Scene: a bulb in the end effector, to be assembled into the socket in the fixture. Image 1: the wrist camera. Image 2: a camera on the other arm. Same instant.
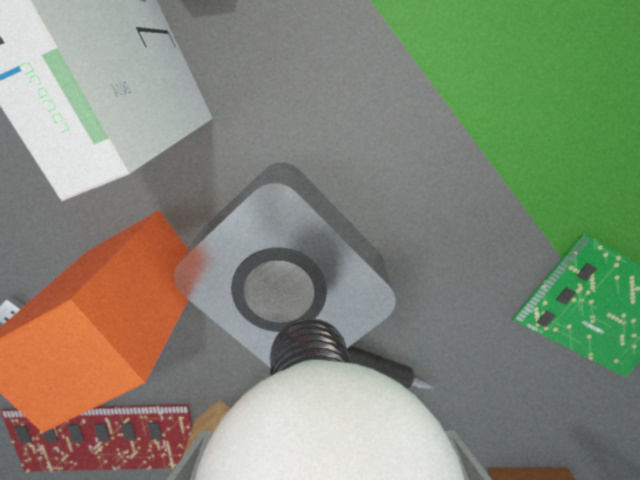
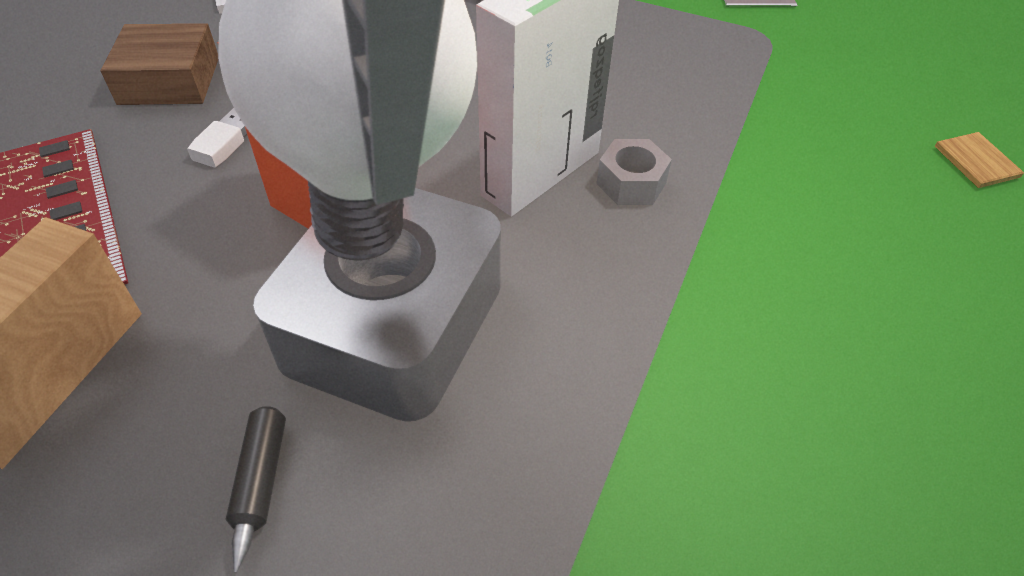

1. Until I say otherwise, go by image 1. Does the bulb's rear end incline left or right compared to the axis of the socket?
right
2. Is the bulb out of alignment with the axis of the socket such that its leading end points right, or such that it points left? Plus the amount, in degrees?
5.1 deg left
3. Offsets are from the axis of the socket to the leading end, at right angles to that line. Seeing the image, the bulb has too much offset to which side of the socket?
The right
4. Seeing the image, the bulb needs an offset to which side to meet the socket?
The left
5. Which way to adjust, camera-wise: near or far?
Near.
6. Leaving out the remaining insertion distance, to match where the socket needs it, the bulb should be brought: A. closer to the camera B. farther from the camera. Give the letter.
A
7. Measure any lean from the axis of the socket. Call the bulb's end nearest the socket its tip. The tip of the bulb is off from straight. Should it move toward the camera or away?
toward
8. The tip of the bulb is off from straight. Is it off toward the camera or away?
away
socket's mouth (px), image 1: (278, 292)
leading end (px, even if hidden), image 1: (308, 350)
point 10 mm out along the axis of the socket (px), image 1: (276, 306)
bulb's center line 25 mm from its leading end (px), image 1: (315, 398)
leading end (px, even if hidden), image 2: (358, 228)
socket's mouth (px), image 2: (379, 254)
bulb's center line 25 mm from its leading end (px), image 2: (355, 166)
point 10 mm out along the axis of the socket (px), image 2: (376, 233)
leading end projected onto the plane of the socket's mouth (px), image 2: (370, 286)
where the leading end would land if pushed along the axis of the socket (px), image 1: (310, 308)
